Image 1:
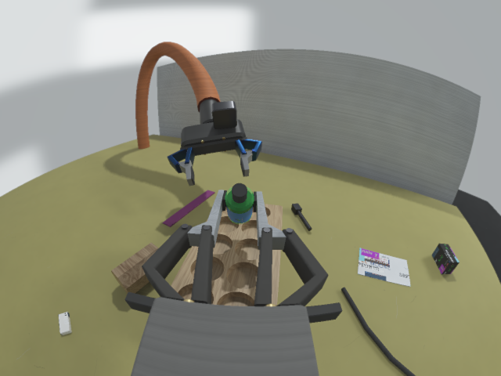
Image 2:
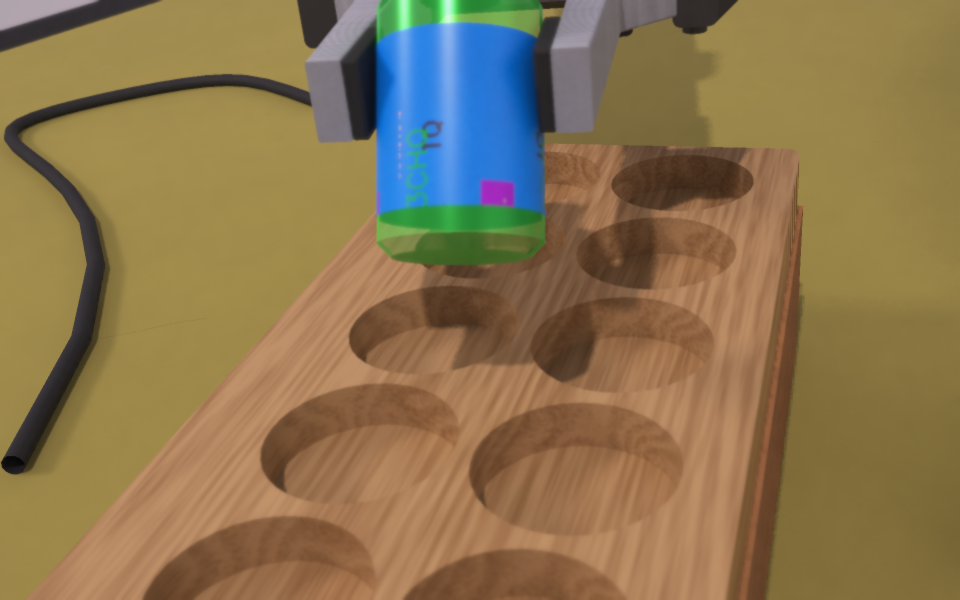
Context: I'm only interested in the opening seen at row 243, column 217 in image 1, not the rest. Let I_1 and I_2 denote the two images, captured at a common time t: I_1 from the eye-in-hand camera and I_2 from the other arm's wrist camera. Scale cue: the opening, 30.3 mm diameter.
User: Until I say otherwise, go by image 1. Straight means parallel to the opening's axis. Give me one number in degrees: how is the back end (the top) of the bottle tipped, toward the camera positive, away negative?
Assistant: +34°
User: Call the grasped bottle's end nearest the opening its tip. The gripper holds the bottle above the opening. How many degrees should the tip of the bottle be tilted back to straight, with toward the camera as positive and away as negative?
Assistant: +34°
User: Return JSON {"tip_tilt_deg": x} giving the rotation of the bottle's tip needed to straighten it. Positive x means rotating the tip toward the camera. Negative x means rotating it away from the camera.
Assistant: {"tip_tilt_deg": 34}
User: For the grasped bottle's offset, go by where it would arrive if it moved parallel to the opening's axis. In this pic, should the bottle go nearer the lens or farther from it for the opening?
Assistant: Nearer
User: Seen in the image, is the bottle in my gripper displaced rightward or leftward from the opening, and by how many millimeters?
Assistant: Rightward, 23.2 mm
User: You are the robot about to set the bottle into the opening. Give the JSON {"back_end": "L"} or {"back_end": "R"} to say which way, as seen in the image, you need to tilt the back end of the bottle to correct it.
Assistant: {"back_end": "R"}
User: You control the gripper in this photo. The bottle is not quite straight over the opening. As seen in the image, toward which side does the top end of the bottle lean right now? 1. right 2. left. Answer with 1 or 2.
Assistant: 2
